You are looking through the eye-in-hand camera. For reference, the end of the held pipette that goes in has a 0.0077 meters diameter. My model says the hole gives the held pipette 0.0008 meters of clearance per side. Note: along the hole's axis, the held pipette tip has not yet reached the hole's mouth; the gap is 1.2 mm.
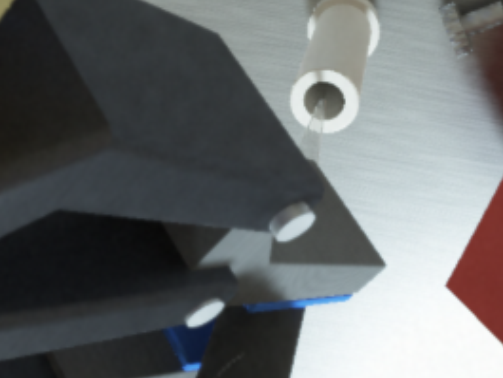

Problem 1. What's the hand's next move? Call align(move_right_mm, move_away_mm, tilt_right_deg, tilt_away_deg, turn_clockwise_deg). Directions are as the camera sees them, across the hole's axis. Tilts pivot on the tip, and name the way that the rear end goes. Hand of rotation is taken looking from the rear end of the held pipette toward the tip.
align(0.3, 0.2, 0, 0, 0)
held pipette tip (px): [322, 102]
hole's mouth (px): [324, 101]
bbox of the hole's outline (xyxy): [303, 81, 345, 120]
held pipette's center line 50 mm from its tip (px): [293, 205]
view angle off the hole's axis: 21°
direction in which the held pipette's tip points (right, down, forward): [0.15, -0.47, 0.87]
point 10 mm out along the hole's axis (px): [319, 117]
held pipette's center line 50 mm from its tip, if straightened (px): [293, 205]
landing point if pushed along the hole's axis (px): [323, 100]
